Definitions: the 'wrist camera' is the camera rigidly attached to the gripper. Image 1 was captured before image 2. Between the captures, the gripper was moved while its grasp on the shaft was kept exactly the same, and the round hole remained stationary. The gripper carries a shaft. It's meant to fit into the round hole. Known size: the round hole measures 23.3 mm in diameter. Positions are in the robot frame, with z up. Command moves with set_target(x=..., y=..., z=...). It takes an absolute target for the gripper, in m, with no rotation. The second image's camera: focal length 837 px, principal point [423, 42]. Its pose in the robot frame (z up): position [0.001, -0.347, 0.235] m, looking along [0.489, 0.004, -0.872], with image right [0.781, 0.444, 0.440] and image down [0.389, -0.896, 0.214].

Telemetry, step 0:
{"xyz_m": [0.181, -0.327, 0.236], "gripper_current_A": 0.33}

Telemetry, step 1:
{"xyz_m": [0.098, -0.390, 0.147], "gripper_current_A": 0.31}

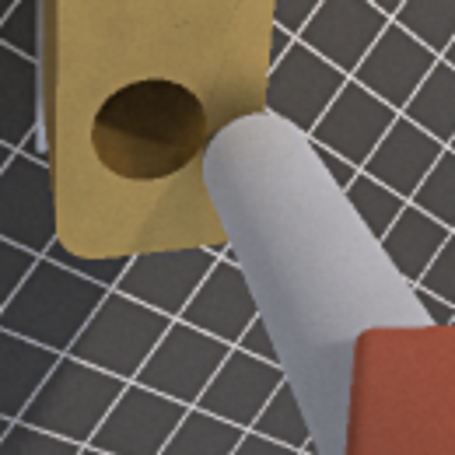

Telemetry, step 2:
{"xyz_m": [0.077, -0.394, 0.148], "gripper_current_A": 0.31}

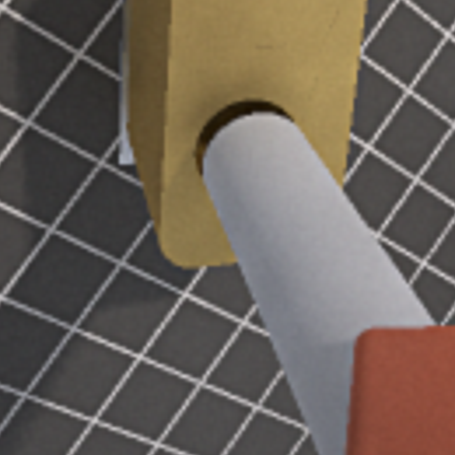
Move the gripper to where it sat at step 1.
set_target(x=0.098, y=-0.390, z=0.147)

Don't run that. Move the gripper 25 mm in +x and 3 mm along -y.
set_target(x=0.102, y=-0.397, z=0.148)
